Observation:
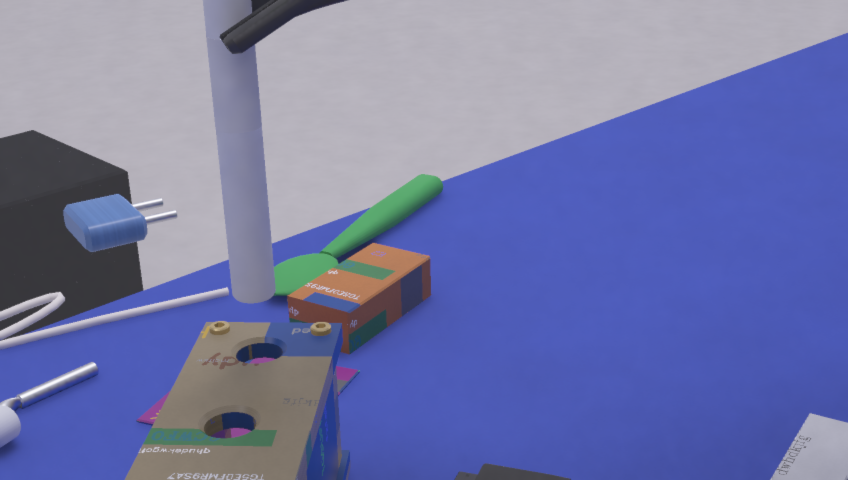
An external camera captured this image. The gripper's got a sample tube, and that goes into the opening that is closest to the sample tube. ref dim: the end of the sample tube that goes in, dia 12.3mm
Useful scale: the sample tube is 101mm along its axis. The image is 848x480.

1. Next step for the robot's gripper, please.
It's lined up and straight, so push it straight in.
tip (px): (254, 294)
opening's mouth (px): (259, 349)
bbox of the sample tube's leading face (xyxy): [234, 286, 273, 303]
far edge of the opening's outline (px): (258, 339)
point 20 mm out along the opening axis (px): (253, 287)
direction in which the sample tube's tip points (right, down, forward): [0.03, 0.92, 0.39]
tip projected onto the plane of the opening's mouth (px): (259, 349)
